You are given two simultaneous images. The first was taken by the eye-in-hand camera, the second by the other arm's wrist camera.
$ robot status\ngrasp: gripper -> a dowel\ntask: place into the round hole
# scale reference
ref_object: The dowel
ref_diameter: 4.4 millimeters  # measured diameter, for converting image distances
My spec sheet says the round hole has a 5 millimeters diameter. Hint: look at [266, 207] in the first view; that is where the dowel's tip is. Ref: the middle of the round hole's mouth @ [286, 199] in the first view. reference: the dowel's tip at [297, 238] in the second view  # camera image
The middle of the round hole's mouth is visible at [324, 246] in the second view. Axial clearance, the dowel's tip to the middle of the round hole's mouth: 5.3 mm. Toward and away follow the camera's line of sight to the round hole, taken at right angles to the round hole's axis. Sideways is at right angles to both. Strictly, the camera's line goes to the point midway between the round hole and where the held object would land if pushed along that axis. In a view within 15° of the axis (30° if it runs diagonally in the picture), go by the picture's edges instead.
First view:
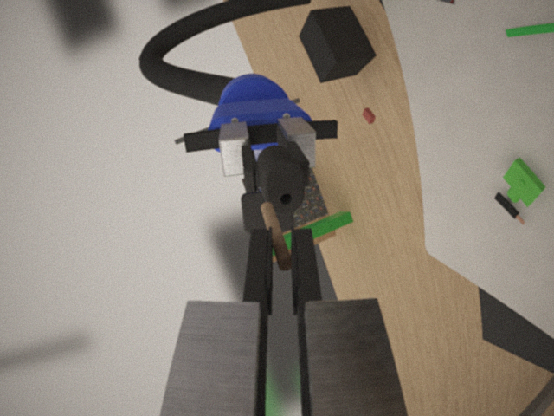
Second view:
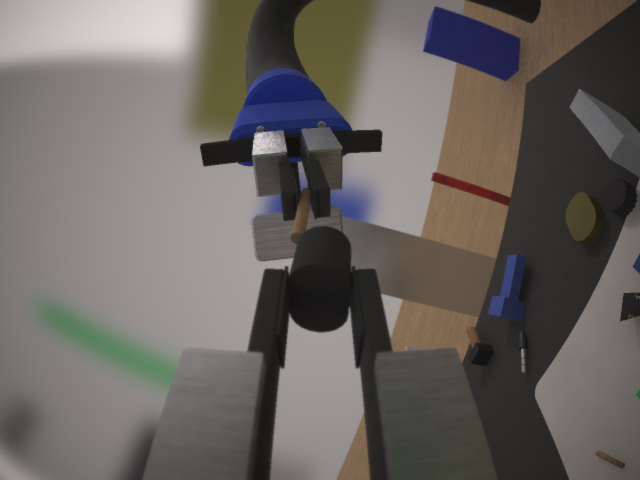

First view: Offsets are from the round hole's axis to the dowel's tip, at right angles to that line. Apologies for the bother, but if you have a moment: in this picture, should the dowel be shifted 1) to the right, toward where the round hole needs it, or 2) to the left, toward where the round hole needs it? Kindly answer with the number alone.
1
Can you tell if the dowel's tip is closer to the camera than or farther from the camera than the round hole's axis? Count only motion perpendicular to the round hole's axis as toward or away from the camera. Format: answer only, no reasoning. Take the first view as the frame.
closer
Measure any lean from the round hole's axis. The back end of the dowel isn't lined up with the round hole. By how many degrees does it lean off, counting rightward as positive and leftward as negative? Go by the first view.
-2.2°
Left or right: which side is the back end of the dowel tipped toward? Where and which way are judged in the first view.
Left
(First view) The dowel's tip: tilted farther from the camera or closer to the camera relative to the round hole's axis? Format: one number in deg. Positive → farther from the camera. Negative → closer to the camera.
-1.6
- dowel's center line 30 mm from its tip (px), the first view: [284, 261]
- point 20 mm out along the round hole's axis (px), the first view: [301, 226]
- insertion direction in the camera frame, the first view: [-0.23, -0.49, 0.84]
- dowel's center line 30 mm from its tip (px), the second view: [306, 194]
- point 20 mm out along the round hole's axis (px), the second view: [328, 214]
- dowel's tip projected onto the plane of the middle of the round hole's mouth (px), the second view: [295, 247]
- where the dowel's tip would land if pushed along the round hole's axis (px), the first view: [264, 200]
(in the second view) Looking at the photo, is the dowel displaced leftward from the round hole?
Yes
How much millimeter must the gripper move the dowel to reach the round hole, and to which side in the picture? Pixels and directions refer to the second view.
8.6 mm to the right
